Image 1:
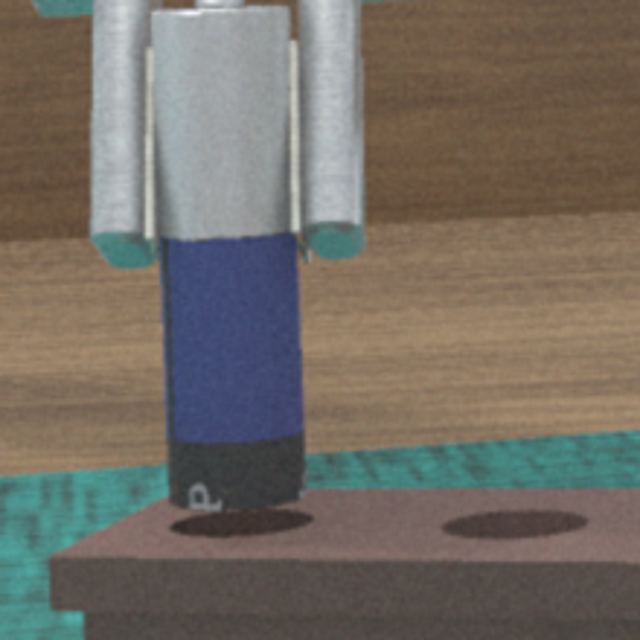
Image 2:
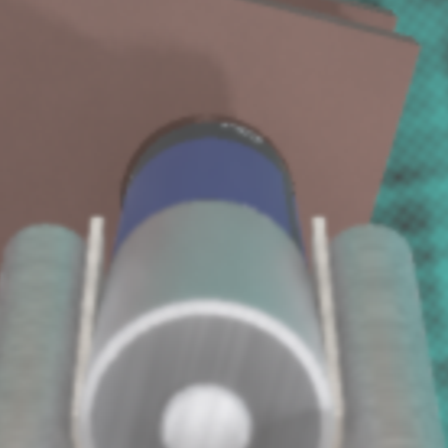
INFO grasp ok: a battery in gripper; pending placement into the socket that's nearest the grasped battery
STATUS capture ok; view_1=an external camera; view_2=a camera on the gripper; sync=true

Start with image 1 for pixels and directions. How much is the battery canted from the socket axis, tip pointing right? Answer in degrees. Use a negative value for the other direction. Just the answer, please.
0
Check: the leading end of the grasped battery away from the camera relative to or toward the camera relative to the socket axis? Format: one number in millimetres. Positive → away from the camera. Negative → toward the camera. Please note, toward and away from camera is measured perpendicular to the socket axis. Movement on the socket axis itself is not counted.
-0.2
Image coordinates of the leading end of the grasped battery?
[238, 499]
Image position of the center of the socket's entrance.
[241, 522]
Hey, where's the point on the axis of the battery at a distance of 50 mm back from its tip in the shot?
[224, 120]
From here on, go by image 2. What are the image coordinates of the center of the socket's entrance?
[207, 200]
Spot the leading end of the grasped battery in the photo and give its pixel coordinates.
[210, 204]
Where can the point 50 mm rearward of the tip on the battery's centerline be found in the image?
[207, 355]
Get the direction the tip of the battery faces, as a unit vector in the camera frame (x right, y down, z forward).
[0.01, -0.29, 0.96]
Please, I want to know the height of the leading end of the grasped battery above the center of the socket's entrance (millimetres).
3.1 mm
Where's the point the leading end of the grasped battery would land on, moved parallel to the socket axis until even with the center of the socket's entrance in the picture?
[210, 198]
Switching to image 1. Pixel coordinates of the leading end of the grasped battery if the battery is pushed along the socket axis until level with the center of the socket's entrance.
[239, 523]
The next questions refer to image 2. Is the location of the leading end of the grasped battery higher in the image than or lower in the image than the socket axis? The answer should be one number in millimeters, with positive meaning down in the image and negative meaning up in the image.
-0.2
